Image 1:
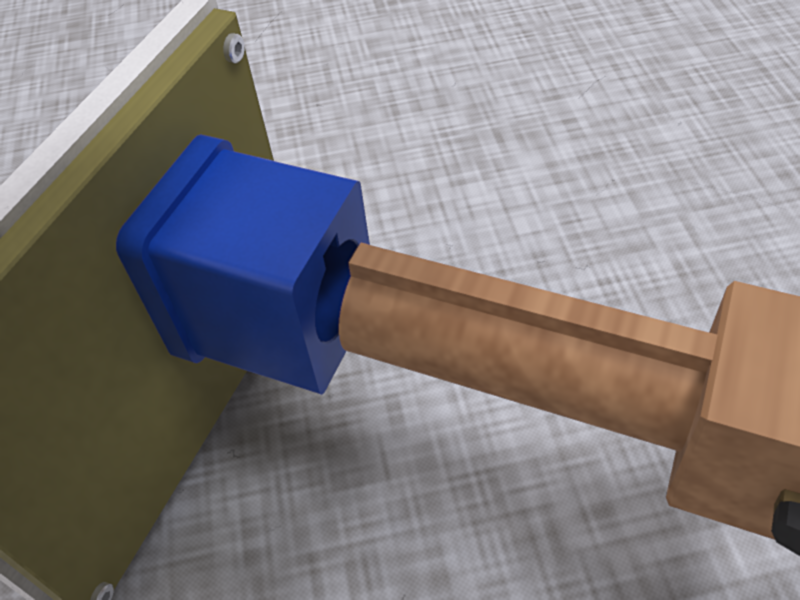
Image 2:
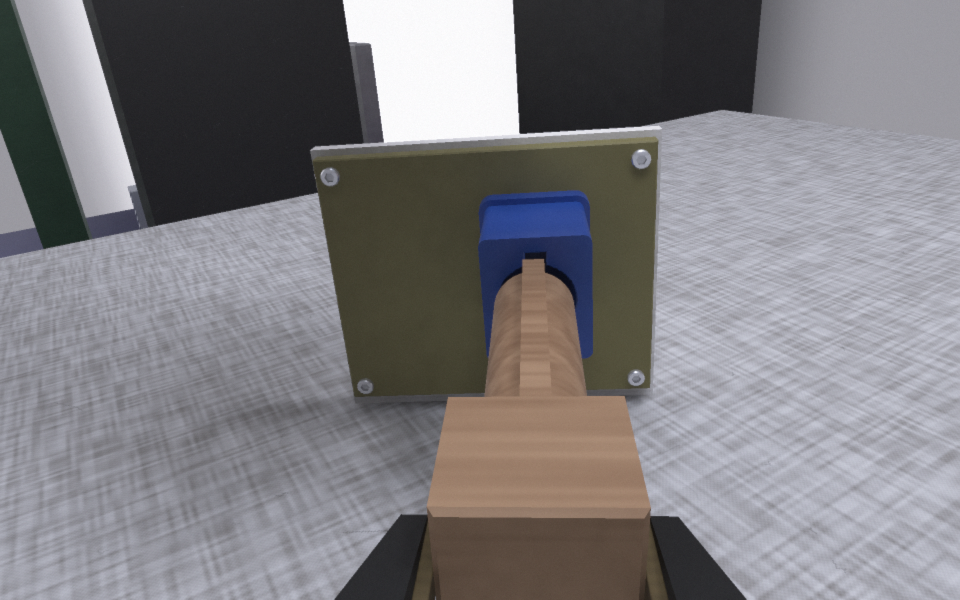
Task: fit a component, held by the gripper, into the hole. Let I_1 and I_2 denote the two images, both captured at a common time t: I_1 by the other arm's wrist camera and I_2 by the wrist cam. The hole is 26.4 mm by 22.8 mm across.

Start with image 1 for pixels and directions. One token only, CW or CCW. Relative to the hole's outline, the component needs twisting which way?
CCW
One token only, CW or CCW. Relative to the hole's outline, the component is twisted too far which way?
CW
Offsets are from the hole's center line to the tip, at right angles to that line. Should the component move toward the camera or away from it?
away
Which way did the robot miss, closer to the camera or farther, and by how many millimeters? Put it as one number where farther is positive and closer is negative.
-1 mm
